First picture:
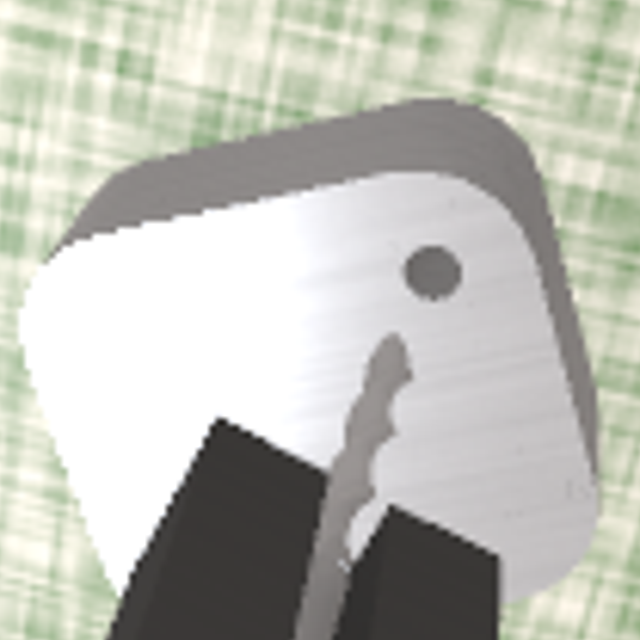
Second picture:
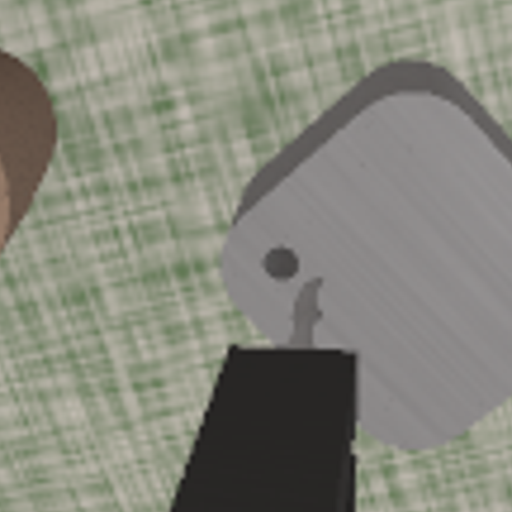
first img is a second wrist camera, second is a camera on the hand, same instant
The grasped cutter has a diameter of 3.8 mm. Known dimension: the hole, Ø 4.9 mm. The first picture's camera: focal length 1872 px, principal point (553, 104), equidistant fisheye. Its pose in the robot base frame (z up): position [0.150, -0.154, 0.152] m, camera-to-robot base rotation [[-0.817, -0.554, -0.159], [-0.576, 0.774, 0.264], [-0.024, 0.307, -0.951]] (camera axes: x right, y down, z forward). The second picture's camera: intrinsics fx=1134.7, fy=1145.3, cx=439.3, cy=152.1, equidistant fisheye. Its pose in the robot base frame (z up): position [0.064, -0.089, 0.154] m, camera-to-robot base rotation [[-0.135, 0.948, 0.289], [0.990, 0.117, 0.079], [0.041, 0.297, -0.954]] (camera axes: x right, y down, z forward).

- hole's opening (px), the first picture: (432, 273)
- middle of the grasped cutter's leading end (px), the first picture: (397, 353)
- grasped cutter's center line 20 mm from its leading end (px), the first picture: (356, 470)
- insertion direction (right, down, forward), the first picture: [0.02, -0.31, 0.95]
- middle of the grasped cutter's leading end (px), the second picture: (311, 287)
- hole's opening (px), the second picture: (281, 263)
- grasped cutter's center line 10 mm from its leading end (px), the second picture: (306, 323)
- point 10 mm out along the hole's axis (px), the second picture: (274, 294)
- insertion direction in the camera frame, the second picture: [-0.04, -0.30, 0.95]
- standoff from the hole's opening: 7 mm
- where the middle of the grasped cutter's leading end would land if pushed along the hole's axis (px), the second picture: (314, 265)
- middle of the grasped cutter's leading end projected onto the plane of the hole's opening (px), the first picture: (405, 316)
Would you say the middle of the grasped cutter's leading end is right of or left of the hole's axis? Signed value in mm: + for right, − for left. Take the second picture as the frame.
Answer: 5
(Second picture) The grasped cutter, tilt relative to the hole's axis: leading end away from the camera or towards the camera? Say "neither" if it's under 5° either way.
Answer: neither
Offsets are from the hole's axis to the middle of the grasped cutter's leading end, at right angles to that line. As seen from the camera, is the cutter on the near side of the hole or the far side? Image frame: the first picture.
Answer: far
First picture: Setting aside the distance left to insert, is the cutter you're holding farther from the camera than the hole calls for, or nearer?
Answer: Farther
